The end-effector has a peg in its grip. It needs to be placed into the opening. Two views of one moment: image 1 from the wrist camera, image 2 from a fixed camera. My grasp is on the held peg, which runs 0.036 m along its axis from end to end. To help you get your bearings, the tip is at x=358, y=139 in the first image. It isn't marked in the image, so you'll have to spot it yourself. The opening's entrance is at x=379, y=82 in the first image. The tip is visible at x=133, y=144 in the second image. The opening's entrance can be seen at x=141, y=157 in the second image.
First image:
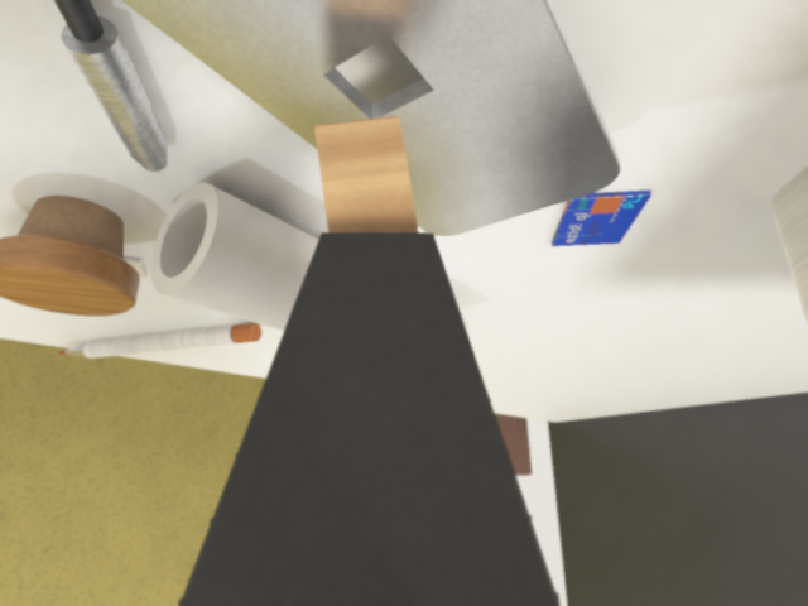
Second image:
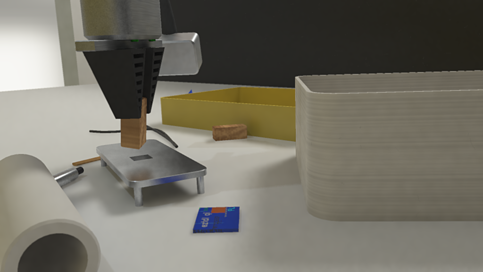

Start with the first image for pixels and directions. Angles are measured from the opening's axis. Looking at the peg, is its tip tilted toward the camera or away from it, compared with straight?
toward

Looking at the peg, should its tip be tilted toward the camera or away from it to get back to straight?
away

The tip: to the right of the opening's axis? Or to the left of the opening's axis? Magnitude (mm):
4 mm left

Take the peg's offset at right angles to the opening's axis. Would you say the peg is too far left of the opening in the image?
Yes

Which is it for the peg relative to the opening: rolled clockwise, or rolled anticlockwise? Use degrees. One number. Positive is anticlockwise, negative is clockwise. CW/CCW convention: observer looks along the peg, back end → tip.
-36

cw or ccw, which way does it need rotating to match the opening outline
ccw

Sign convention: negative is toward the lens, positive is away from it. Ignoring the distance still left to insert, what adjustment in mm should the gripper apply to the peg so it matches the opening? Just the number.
-3

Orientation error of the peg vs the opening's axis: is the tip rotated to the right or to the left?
Left
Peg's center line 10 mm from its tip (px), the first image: x=365, y=191
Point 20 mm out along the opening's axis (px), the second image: x=138, y=131
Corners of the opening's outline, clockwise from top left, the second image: x=129, y=157, x=147, y=154, x=153, y=158, x=134, y=161
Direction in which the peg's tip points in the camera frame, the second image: [-0.09, 0.92, 0.38]
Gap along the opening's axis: 10 mm
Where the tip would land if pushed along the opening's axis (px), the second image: x=134, y=158
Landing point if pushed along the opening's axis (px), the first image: x=359, y=93

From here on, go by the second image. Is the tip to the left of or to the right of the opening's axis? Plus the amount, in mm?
5 mm left

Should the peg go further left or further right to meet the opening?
right
